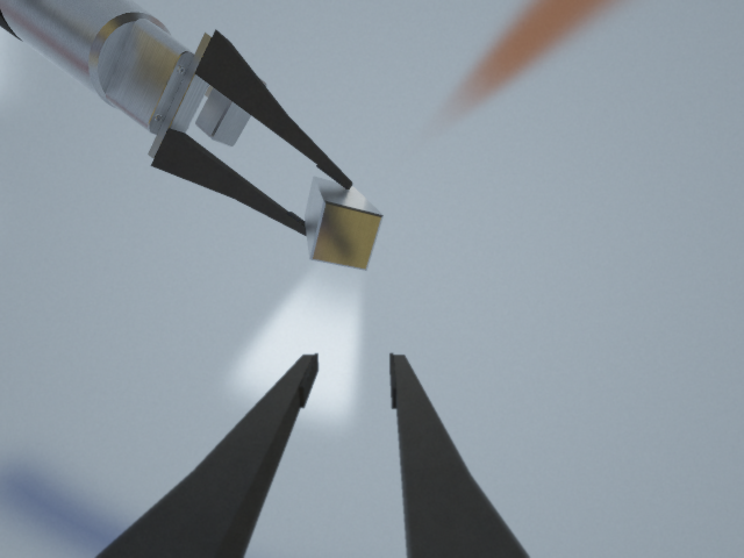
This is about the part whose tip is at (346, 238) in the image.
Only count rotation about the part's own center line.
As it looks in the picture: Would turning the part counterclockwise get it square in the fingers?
No
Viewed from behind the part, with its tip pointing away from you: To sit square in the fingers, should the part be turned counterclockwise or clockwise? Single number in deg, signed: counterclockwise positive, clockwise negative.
+19
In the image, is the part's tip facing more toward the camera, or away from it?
Toward
